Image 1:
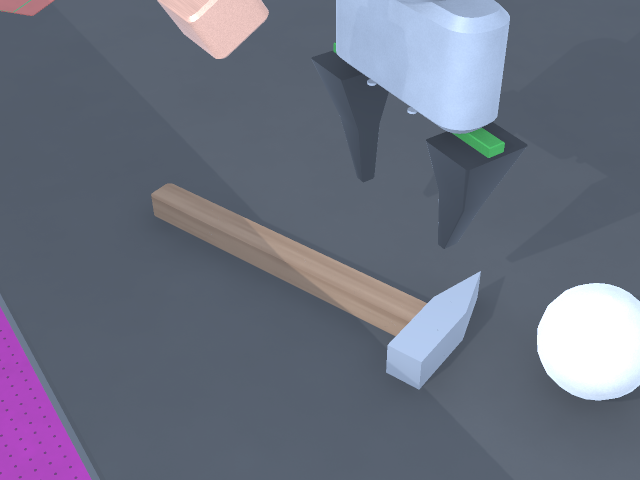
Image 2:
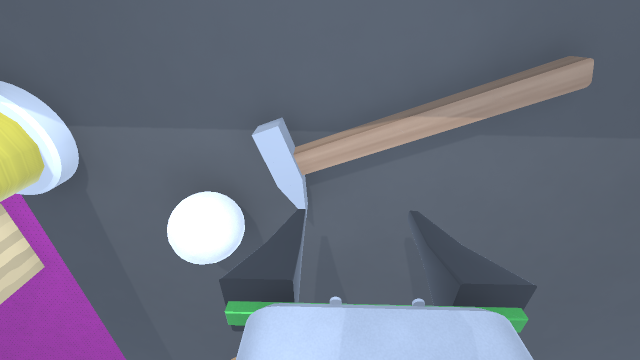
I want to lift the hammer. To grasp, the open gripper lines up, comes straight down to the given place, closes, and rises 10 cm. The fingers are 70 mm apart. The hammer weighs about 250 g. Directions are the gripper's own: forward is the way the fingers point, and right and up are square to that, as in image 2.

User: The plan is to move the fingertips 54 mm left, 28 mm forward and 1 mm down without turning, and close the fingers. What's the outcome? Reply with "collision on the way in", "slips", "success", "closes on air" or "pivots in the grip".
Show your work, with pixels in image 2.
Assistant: Open fingertips: (240, 191) and (329, 193)
Their height above the table: 24 mm
Way in: clear.
Between the pads: nothing. They close 4 mm short of it.
Answer: closes on air

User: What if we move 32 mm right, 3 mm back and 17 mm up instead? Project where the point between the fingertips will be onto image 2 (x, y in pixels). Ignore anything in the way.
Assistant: (408, 197)

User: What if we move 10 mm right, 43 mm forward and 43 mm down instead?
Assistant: (360, 223)

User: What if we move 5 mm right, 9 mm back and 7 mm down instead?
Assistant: (364, 231)

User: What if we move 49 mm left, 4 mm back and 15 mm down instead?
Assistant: (285, 233)

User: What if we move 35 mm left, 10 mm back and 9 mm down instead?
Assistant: (304, 232)
